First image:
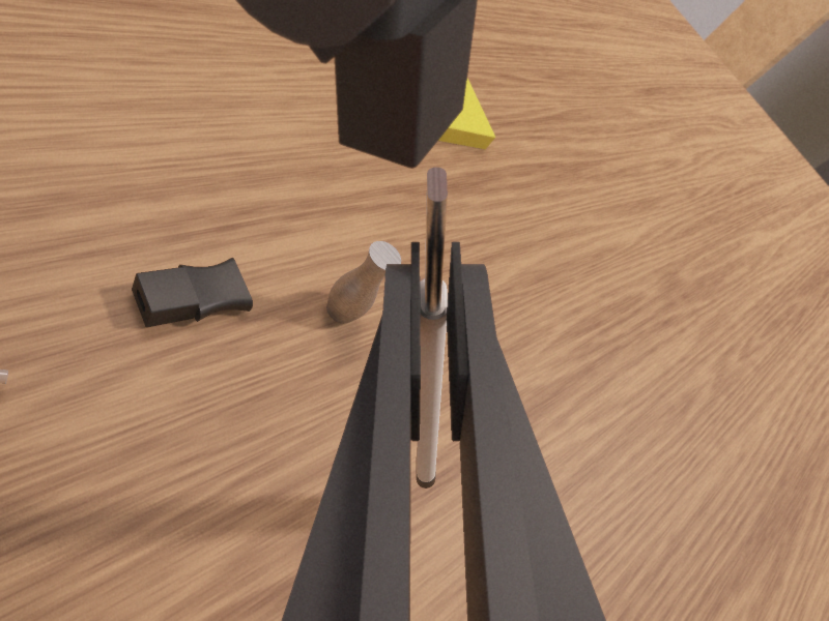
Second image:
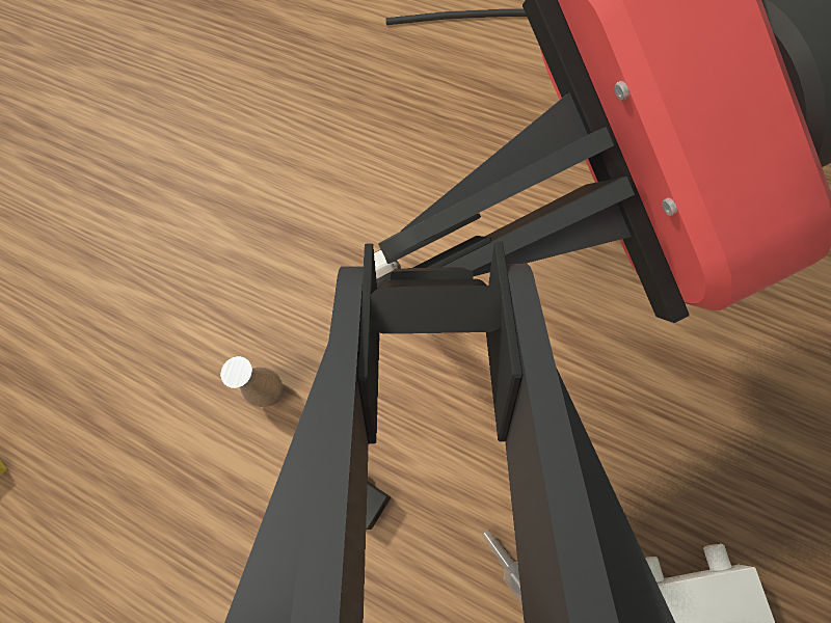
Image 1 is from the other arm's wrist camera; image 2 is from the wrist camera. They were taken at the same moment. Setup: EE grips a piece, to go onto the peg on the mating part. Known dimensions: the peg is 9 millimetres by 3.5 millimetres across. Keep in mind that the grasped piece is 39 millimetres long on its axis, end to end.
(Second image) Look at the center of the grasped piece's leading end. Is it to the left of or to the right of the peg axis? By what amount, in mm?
9.7 mm right
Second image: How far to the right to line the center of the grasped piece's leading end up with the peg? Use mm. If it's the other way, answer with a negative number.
-9.7
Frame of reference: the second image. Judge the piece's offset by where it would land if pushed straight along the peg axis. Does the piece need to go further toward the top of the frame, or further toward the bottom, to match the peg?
Further toward the top
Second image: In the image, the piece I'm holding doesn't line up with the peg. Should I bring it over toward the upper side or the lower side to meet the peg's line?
upper
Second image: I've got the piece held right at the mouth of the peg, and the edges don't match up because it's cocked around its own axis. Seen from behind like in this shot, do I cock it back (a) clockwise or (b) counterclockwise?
b
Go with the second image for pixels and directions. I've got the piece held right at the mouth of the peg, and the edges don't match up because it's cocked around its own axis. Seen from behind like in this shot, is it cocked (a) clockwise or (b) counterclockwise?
a
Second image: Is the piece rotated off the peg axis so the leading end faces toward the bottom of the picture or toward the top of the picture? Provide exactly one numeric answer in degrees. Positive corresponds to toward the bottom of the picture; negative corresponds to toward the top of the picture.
+1
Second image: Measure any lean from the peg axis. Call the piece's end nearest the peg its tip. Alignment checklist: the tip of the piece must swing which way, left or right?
left
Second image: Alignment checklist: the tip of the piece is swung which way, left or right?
right
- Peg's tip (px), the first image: (437, 183)
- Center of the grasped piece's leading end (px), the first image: (403, 126)
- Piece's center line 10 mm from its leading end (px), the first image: (406, 58)
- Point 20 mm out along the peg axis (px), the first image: (441, 79)
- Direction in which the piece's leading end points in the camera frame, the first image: [-0.06, 0.64, 0.77]
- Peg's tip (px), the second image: (386, 280)
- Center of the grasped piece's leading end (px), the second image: (429, 292)
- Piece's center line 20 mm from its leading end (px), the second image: (432, 299)
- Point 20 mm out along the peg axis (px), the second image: (389, 287)
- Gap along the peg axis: 17.6 mm
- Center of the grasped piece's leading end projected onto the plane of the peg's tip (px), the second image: (422, 285)
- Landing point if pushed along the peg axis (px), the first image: (405, 215)
